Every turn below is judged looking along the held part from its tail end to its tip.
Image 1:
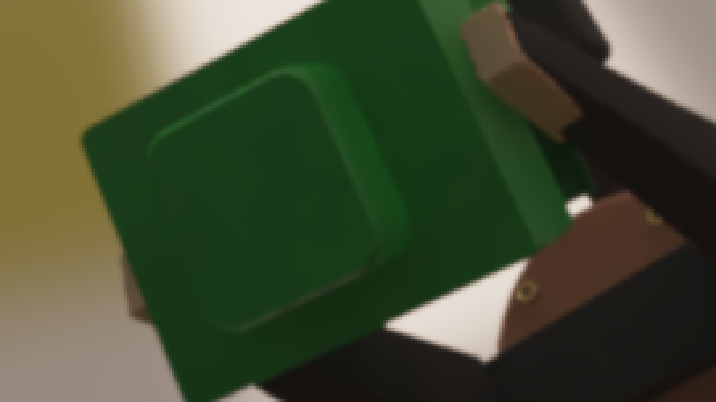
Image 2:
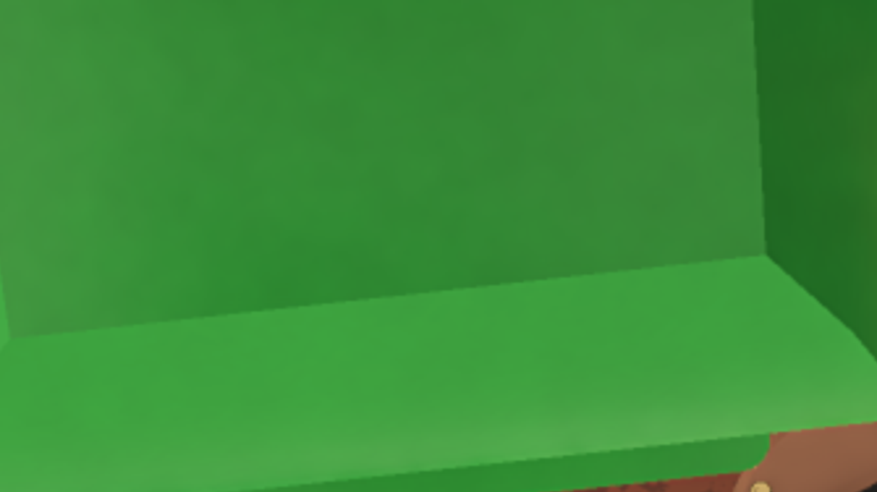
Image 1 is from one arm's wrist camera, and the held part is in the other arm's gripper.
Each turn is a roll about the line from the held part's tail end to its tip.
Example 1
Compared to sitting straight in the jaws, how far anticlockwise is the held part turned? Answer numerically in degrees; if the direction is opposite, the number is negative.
6.2
